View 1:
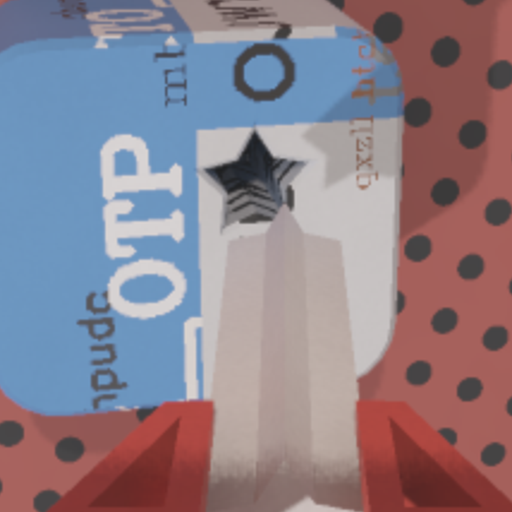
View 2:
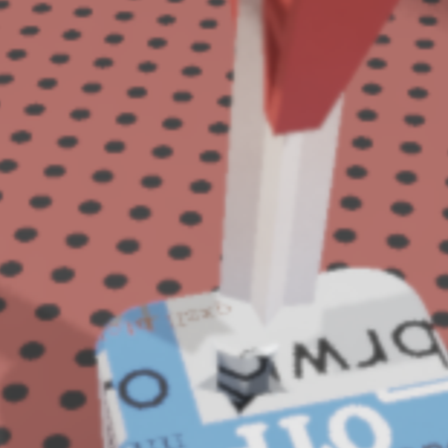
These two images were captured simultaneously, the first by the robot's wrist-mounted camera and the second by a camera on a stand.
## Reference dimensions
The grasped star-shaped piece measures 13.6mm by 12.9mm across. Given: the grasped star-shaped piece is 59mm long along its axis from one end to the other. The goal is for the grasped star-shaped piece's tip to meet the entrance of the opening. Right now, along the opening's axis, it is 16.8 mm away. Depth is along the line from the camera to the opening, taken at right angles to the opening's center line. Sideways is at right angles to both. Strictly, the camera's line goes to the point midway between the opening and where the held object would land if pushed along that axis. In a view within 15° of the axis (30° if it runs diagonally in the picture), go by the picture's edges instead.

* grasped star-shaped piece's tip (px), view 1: [284, 257]
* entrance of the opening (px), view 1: [257, 184]
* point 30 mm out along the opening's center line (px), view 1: [310, 269]
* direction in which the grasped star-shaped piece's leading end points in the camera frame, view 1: [0.00, -0.37, 0.93]
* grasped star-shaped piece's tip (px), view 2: [267, 287]
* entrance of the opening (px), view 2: [242, 375]
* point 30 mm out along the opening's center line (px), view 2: [242, 220]
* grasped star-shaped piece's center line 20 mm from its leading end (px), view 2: [276, 199]
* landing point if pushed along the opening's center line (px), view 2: [266, 371]
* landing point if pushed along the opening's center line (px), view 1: [257, 211]
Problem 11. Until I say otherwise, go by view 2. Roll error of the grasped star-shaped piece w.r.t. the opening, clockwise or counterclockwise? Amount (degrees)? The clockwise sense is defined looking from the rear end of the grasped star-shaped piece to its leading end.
0°
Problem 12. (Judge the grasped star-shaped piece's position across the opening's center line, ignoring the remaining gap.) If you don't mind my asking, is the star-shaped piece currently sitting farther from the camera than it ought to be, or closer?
farther
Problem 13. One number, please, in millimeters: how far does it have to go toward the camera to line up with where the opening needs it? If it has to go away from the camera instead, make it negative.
+1.0 mm
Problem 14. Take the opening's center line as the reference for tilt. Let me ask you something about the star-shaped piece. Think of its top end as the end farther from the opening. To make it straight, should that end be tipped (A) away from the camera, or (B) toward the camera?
A
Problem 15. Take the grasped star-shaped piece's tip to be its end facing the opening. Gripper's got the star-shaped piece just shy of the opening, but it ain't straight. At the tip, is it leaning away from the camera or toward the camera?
Away
